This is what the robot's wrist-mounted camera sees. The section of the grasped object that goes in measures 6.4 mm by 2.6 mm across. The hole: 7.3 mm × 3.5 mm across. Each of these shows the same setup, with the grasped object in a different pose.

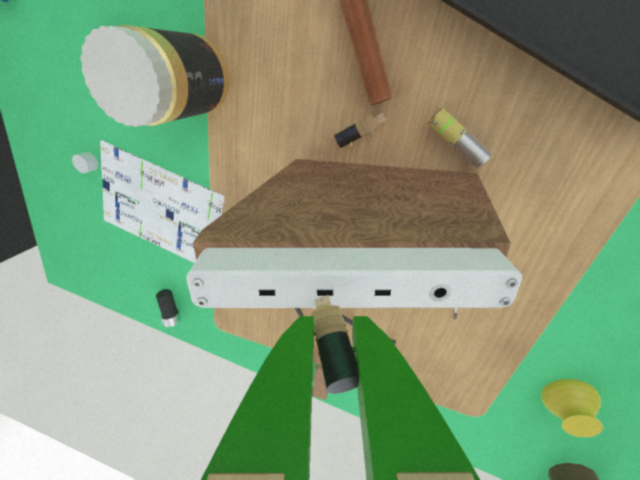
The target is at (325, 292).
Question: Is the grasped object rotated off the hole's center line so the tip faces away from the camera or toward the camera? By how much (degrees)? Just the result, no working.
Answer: 0 degrees
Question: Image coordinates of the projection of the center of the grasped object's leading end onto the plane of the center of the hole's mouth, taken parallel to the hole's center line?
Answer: (322, 293)

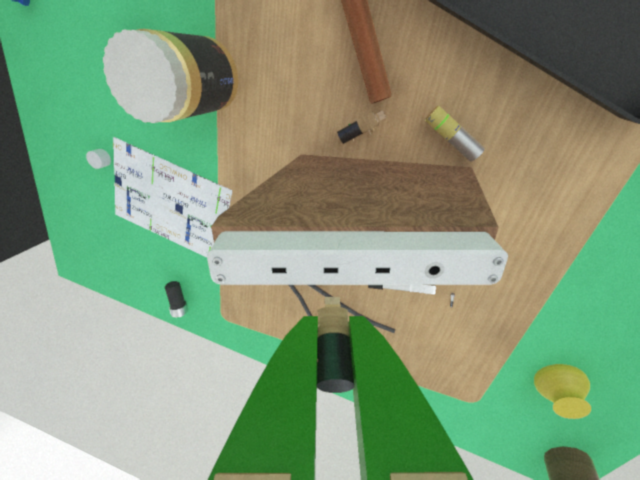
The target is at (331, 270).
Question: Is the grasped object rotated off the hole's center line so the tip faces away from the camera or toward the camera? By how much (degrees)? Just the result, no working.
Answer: 0 degrees
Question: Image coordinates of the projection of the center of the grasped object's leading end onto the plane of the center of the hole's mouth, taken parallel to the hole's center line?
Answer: (331, 270)

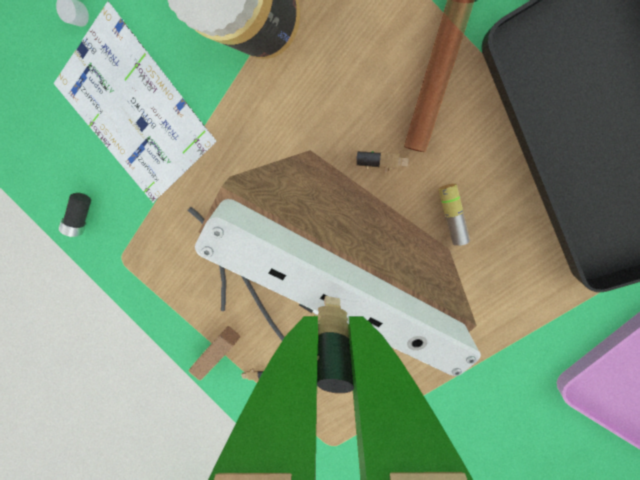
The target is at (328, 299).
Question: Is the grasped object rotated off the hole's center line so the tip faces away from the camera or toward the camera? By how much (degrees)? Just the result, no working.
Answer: 0 degrees
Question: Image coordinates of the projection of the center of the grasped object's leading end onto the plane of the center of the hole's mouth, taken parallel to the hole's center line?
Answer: (332, 295)

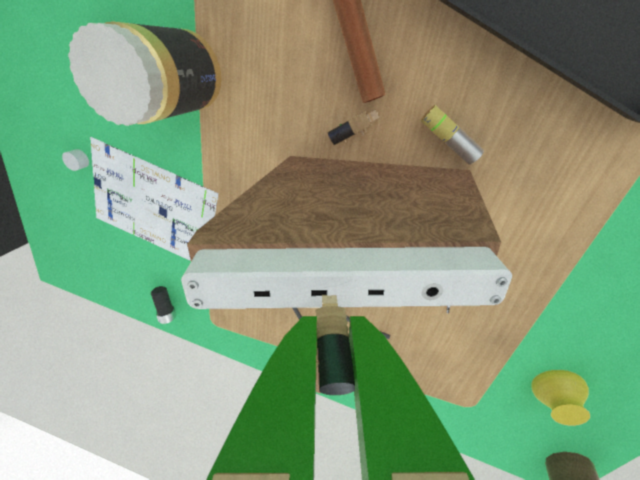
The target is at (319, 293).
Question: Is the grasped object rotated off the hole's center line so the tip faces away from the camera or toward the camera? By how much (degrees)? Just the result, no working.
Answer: toward, 2 degrees
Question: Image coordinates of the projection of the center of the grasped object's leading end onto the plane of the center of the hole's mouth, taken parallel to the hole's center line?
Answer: (328, 289)

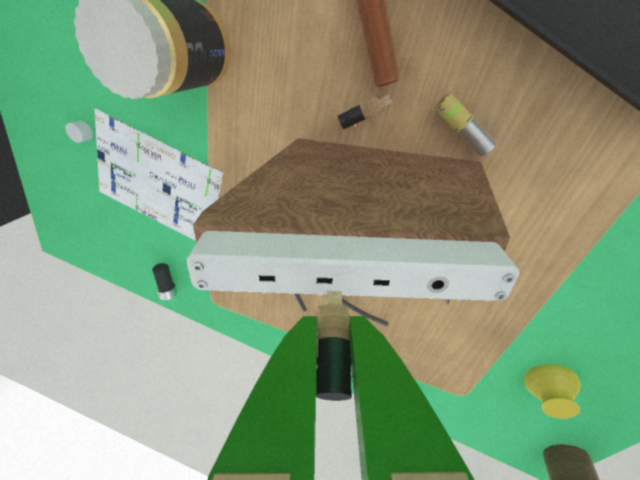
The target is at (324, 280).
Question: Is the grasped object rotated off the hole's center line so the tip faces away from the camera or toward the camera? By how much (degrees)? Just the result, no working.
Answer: toward, 10 degrees
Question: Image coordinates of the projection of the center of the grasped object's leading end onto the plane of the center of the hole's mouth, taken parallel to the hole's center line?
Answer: (333, 280)

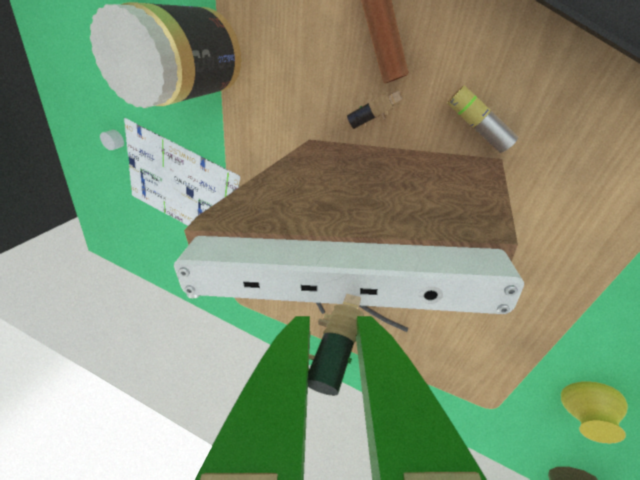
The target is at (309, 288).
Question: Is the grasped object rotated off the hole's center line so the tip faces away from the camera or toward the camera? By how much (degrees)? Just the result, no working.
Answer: toward, 3 degrees
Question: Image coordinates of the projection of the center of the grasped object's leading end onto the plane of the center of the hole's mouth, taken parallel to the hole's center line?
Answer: (353, 295)

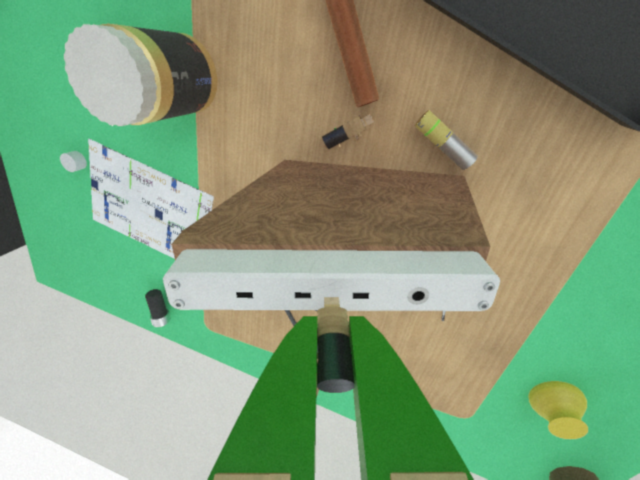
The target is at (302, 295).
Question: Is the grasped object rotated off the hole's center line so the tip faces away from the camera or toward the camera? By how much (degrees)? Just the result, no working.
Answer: 0 degrees
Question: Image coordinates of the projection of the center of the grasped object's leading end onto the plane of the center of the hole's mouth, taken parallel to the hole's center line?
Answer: (331, 295)

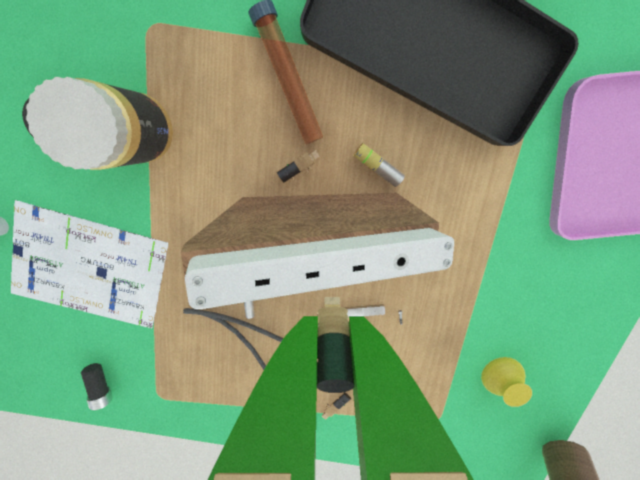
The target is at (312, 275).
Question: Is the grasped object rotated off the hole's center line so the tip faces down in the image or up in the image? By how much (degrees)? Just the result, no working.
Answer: up, 12 degrees
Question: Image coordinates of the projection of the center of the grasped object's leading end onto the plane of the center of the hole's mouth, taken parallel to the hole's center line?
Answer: (314, 273)
